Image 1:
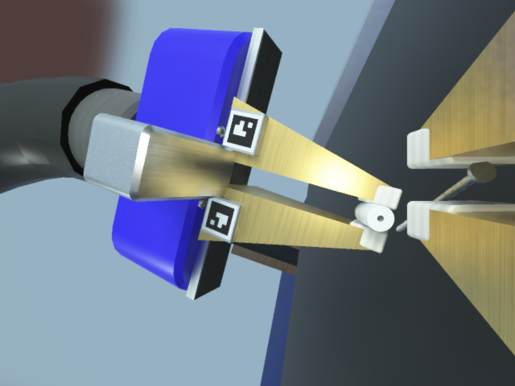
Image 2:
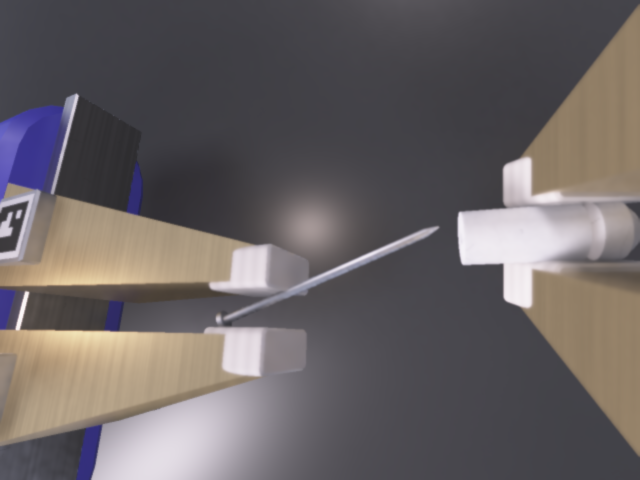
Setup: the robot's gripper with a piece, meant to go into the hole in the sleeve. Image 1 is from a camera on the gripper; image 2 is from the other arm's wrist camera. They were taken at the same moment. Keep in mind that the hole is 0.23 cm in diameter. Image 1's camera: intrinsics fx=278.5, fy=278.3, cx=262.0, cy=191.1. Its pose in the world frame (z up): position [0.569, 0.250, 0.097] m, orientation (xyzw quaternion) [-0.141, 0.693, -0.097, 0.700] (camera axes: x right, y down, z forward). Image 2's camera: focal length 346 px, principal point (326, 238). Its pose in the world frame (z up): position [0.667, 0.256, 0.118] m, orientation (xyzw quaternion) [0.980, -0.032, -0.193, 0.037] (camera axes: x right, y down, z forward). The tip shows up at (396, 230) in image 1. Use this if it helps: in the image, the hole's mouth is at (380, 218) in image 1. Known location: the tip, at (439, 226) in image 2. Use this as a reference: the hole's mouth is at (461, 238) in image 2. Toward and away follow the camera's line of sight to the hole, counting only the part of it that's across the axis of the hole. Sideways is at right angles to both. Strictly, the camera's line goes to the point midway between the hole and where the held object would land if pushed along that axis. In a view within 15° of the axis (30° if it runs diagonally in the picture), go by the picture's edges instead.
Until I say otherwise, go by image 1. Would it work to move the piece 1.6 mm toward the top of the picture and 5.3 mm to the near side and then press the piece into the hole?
Not yet. Tilt the piece's tail end 20 deg toward the bottom of the picture and 9 deg to the far side, pivoting on its tip. Then make that move, and push it straight in.
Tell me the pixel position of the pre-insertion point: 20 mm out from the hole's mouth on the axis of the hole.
(401, 227)
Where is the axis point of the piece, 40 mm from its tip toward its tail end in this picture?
(460, 186)
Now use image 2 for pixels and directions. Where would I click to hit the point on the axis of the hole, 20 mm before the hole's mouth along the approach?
(346, 244)
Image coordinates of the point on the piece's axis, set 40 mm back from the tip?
(253, 308)
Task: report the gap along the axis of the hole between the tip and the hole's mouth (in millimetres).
3.3 mm
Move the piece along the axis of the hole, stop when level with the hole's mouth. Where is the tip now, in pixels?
(457, 225)
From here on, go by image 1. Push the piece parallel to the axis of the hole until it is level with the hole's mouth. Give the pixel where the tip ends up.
(393, 229)
